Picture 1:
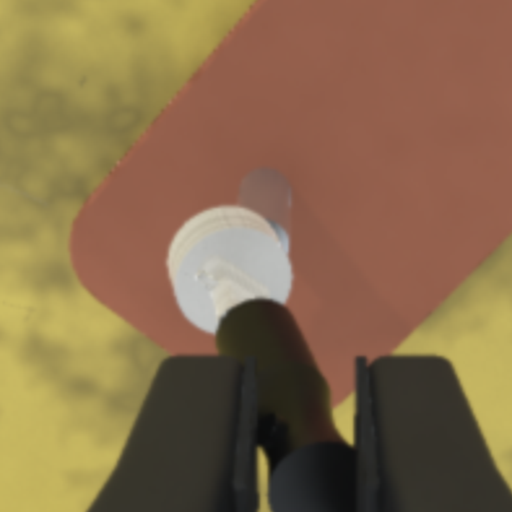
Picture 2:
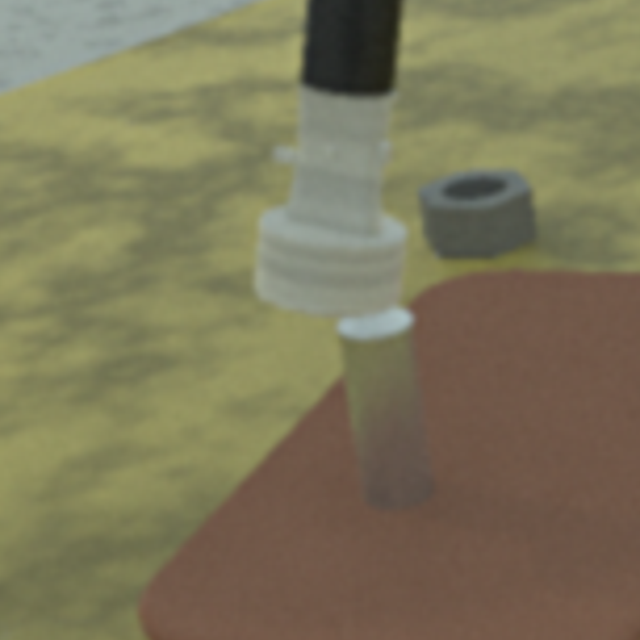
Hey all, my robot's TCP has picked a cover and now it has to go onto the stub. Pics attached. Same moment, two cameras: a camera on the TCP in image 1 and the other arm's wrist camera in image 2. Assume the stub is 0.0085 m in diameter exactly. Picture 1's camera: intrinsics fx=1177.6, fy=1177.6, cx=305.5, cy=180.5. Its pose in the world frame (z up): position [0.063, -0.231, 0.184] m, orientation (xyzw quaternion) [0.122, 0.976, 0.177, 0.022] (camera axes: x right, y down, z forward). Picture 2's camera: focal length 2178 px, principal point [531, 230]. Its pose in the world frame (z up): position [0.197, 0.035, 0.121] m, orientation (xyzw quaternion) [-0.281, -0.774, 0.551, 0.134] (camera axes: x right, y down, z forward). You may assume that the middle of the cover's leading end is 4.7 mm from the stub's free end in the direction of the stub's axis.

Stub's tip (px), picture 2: [374, 322]
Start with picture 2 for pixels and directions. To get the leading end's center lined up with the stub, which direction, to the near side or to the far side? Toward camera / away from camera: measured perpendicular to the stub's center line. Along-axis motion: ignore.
Far side
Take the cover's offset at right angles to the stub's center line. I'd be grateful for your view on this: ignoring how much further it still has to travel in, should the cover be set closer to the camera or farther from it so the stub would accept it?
farther
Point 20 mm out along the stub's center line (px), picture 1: [254, 306]
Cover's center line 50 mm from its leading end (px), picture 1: [305, 451]
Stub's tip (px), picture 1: [260, 244]
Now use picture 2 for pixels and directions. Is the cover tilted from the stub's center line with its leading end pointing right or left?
Left
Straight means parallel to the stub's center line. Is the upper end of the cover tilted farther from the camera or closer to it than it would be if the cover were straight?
farther
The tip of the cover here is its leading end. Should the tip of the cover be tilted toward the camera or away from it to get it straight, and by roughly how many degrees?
Away from the camera, 3°
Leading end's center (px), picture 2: [327, 294]
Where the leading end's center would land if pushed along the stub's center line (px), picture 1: [226, 245]
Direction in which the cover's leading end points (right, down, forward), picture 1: [-0.23, -0.34, 0.91]
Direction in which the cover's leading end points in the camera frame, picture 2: [-0.12, 0.95, 0.28]
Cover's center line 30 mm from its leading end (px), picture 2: [352, 31]
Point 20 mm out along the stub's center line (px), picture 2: [351, 156]
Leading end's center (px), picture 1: [224, 258]
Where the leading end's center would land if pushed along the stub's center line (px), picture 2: [332, 332]
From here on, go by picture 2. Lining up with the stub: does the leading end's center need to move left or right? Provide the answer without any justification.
Right
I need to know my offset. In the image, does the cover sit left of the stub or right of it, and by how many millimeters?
Left of it, 4.8 mm
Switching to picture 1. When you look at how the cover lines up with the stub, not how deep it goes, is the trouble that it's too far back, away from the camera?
Yes
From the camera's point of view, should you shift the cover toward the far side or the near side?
The near side
